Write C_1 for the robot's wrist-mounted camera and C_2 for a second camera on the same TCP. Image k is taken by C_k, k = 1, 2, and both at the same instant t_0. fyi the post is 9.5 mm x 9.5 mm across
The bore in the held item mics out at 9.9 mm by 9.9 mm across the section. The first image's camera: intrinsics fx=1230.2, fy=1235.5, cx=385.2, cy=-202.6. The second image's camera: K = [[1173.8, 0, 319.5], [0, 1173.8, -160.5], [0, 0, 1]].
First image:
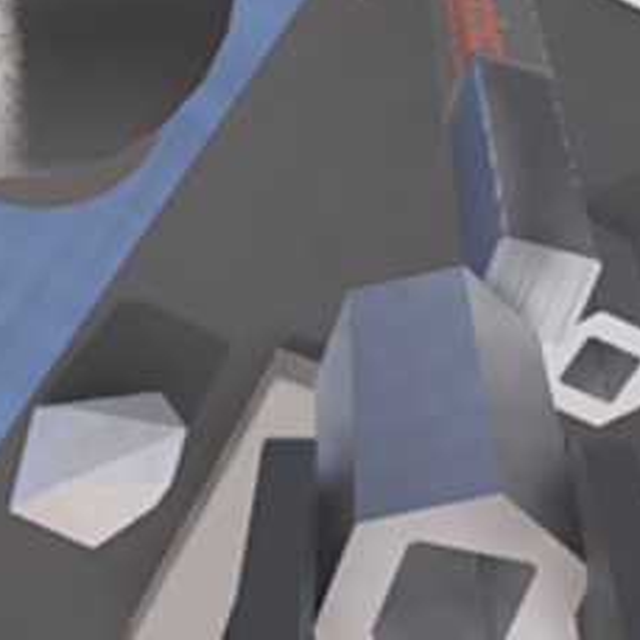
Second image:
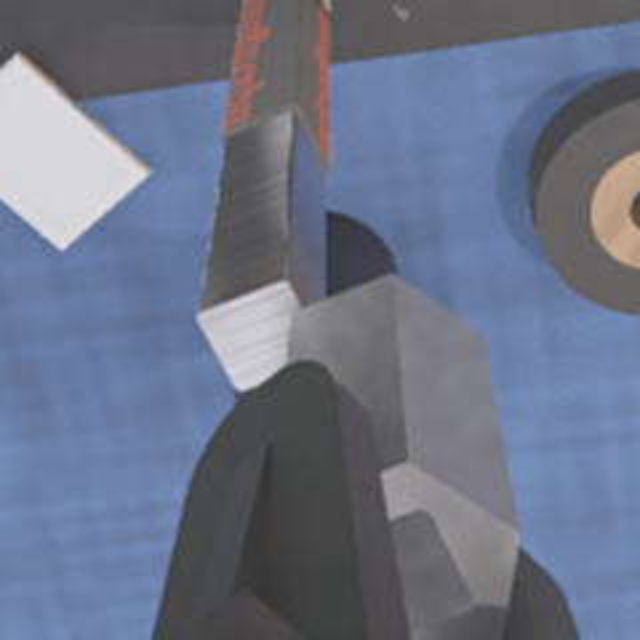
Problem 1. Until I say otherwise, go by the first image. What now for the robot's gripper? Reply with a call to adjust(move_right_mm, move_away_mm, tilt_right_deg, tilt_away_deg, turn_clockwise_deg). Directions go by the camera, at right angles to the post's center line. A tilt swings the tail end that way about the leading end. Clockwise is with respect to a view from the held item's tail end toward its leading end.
adjust(10.4, -5.0, -2, -2, 0)
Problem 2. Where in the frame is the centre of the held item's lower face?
[426, 356]
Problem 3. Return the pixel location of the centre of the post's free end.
[534, 292]
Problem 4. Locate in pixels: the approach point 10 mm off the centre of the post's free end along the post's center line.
[550, 375]
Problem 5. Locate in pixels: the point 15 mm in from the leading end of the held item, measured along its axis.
[441, 497]
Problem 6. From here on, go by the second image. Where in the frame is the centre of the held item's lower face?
[379, 368]
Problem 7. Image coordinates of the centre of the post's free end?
[262, 336]
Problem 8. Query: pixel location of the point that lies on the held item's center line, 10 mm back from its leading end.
[384, 445]
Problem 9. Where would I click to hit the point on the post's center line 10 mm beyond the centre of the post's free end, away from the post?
[256, 415]
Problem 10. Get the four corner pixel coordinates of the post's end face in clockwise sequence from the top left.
[195, 315], [286, 279], [328, 358], [238, 392]
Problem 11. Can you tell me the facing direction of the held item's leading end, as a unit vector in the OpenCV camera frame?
[0.01, -0.23, 0.97]
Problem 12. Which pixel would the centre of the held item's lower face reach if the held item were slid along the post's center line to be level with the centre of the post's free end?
[379, 364]
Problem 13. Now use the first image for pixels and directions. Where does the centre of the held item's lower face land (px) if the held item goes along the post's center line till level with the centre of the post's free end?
[425, 351]
